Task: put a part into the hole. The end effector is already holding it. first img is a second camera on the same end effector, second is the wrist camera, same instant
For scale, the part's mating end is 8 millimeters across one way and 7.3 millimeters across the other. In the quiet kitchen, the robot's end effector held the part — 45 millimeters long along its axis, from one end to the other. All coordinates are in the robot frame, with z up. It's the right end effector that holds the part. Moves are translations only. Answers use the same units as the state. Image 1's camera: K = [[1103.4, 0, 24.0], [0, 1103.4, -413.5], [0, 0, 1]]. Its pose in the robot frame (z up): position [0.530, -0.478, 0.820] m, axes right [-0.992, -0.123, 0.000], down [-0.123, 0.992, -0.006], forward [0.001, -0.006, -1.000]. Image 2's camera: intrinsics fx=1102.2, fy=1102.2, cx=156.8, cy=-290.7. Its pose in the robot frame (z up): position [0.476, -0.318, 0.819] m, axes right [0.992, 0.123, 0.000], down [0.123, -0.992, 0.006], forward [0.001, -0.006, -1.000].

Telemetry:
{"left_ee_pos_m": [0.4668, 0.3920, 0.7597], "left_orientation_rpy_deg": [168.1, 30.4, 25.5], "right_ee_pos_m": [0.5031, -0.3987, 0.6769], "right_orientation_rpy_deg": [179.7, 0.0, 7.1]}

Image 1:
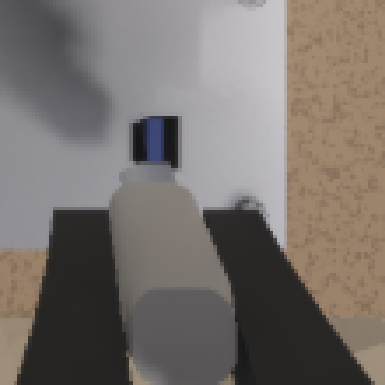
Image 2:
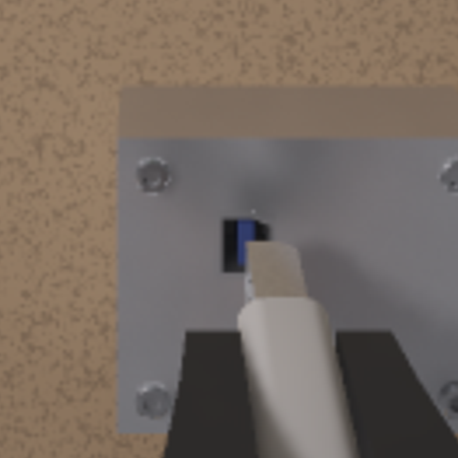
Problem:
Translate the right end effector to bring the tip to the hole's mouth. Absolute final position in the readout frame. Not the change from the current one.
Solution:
[0.5006, -0.4012, 0.6667]
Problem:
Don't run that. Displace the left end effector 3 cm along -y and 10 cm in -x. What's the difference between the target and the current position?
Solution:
[-0.1000, -0.0300, 0.0000]
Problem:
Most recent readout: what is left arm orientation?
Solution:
[168.1, 30.4, 25.5]
